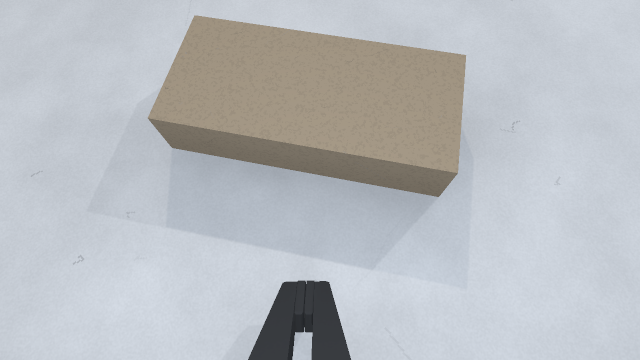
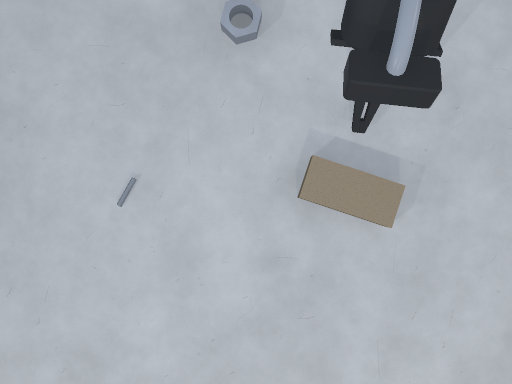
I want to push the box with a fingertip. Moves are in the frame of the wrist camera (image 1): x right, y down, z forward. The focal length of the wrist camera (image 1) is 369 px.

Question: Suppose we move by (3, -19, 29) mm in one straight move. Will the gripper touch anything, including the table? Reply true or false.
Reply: true

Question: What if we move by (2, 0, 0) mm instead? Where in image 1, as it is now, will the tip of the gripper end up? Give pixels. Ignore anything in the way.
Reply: (312, 288)
